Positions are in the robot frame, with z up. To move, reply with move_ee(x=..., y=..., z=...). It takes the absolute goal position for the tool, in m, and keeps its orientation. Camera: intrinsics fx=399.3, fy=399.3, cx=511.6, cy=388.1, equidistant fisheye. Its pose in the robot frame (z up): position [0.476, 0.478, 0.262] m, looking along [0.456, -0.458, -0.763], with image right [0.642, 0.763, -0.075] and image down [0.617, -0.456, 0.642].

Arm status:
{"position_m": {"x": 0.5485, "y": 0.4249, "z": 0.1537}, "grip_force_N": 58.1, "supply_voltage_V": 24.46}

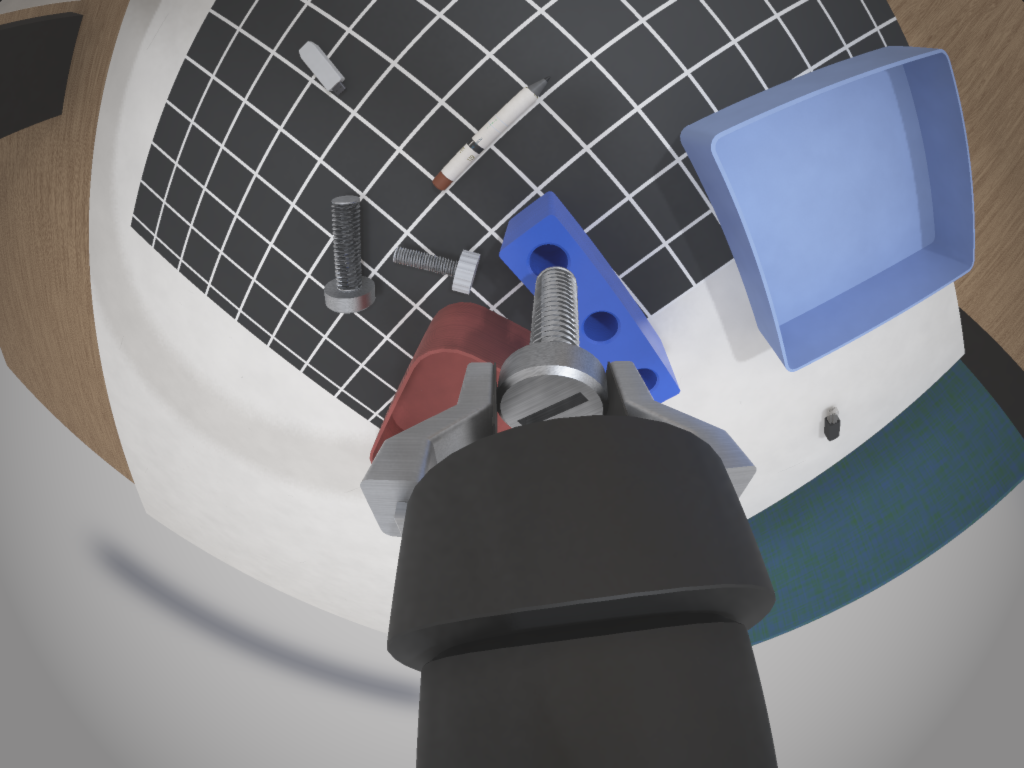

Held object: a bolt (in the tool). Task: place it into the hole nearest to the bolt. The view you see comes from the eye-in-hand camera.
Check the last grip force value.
58.1 N
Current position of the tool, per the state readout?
{"x": 0.5485, "y": 0.4249, "z": 0.1537}
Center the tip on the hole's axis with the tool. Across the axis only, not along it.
move_ee(x=0.5464, y=0.4219, z=0.1537)
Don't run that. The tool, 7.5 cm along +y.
move_ee(x=0.5485, y=0.4999, z=0.1537)
